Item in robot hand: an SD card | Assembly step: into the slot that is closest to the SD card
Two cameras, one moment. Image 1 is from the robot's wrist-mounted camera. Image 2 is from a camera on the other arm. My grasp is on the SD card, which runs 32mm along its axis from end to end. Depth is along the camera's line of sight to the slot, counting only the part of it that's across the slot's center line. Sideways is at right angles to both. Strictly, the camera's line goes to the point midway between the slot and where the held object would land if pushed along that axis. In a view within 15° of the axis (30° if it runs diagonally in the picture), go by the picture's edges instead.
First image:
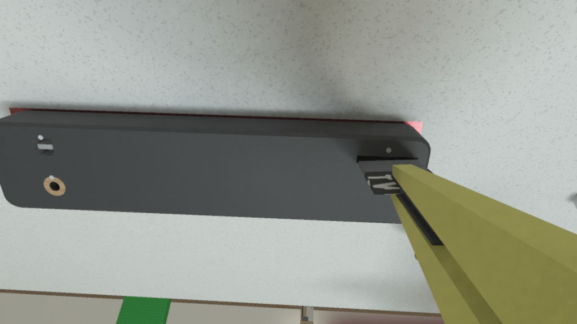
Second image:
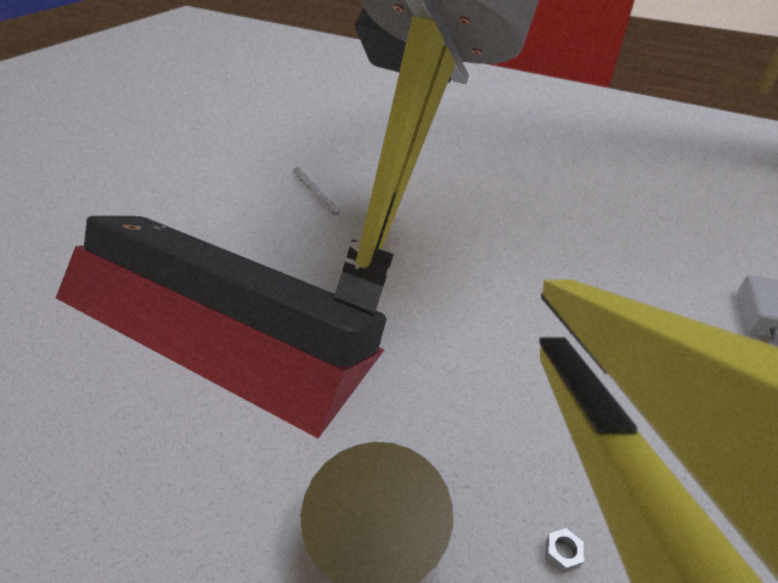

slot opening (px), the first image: [387, 160]
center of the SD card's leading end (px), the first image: [387, 162]
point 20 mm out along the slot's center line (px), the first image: [399, 181]
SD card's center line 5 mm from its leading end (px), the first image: [390, 166]
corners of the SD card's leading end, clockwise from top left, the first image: [358, 161], [417, 159], [416, 164], [358, 165]
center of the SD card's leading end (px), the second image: [354, 304]
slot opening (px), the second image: [354, 307]
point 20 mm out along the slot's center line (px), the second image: [363, 271]
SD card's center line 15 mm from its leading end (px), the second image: [362, 277]
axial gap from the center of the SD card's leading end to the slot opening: 1.6 mm
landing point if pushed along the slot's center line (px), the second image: [353, 307]
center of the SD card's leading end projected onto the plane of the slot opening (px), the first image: [386, 161]
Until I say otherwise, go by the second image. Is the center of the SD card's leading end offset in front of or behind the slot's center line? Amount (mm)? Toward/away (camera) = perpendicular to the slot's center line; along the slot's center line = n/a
0.2 mm in front
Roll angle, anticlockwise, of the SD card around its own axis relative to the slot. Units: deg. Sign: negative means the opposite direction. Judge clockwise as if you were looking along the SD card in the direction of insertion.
4
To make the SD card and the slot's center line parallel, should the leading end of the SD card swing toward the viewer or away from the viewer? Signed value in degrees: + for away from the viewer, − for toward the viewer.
6
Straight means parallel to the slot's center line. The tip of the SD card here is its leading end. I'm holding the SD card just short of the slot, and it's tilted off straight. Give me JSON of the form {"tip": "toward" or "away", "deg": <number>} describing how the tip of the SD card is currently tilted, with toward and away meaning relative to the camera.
{"tip": "toward", "deg": 6}
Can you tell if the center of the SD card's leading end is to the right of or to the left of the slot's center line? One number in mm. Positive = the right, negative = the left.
-0.2
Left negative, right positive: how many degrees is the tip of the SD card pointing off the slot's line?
-3°
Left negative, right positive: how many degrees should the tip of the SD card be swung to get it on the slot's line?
3°
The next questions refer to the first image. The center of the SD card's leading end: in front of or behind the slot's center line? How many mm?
0.2 mm behind
